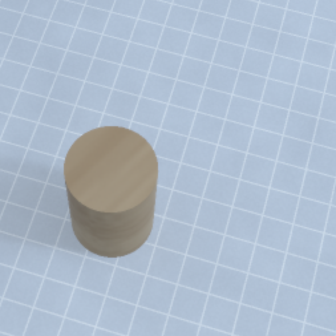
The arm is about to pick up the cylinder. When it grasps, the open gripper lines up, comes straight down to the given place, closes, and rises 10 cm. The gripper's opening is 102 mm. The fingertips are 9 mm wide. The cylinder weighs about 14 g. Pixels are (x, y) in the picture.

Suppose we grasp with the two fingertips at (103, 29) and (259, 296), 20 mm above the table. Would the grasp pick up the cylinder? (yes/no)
no
